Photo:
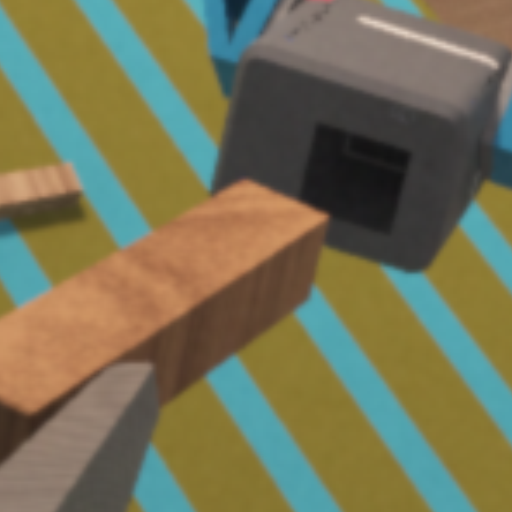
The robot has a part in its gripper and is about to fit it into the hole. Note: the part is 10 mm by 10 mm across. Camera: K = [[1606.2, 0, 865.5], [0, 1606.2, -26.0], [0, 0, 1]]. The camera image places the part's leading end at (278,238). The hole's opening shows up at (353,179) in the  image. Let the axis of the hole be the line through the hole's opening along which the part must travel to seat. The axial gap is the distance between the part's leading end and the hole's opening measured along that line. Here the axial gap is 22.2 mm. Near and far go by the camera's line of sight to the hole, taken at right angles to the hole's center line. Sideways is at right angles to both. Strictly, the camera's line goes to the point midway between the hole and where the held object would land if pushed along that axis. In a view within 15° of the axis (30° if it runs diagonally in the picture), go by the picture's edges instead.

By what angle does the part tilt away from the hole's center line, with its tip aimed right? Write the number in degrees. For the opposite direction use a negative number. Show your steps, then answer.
Tip at (278,238)
30 mm back along its center line: (70,373)
If it were straight, that would be at (138,398)
The difference has a component of 67.6 px left
At about 11.99 px/mm, that's 67.6 / 11.99 = 5.6 mm
Its tail end leans asin(5.6 / 30) = 11° that way, so its tip points right
So: 11
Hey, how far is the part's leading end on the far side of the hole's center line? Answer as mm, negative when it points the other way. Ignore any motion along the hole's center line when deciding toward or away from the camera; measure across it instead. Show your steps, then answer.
Tip at (278,238), hole at (353,179)
Gap along the axis ≈ 22.2 mm
Pushed straight in, it lands at (355,151)
Its miss has a component of 22.3 px closer to the camera
Scale that way ≈ 7.65 px/mm
Offset = 22.3 / 7.65 = 2.9 mm
So: -2.9
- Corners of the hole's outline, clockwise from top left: (316,121), (411,151), (389,235), (296,206)
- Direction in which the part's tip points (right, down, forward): [0.25, -0.23, 0.94]
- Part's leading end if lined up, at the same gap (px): (277,268)
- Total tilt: 12 degrees
